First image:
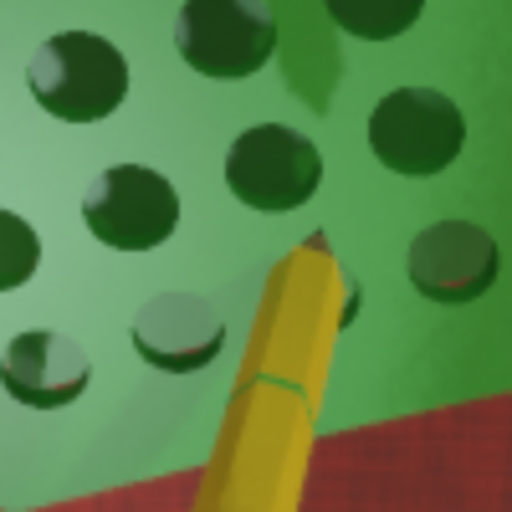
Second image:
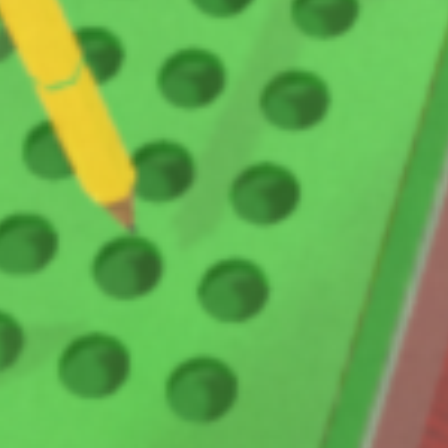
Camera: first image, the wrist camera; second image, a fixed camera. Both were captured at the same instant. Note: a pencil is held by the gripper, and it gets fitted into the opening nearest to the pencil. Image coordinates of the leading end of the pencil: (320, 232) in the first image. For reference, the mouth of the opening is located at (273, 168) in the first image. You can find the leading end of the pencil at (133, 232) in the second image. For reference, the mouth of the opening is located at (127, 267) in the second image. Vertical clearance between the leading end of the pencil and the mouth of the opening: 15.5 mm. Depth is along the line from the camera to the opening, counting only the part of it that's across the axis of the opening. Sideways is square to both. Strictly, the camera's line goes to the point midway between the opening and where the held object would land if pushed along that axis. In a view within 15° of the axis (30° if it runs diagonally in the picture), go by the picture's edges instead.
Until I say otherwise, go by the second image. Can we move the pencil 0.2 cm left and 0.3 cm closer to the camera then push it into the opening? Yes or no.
No. That move goes the wrong way. Swing the pencil's tail end 7 degrees right and 10 degrees closer to the camera, pivoting on its leading end. Move the pencil 0.2 cm left and 0.3 cm farther from the camera. Then guide it straight in.
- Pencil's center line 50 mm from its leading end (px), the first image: (253, 480)
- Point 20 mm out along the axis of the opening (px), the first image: (291, 245)
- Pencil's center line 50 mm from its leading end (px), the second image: (35, 20)
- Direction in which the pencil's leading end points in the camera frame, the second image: [0.17, 0.64, 0.75]
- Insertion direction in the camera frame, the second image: [0.00, 0.55, 0.84]
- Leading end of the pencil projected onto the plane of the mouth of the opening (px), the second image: (144, 280)
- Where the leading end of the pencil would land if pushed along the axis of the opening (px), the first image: (304, 173)
